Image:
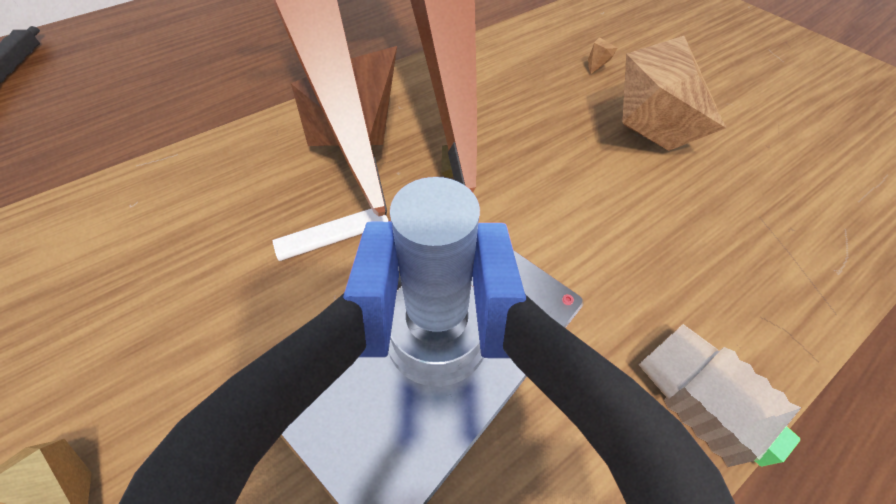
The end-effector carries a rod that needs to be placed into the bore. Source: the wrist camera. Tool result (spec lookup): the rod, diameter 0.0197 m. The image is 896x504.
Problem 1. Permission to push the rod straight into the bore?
Yes. It's lined up and straight, so guide it straight in.

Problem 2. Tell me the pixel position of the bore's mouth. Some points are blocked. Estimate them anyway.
(437, 314)

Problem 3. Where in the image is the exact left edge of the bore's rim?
(405, 315)

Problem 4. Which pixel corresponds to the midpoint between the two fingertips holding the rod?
(436, 251)

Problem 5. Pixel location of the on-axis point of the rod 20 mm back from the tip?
(436, 266)

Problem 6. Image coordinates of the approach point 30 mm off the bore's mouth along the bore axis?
(435, 264)

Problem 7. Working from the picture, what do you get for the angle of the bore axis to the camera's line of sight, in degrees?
26

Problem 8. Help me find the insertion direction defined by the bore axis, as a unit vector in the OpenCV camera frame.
[-0.01, 0.57, 0.82]

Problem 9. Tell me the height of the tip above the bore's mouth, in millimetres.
9.2

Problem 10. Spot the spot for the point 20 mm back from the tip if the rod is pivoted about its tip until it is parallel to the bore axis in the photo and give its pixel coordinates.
(436, 266)

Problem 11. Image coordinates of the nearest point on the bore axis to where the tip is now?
(436, 301)

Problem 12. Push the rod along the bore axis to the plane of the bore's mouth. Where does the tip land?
(437, 314)
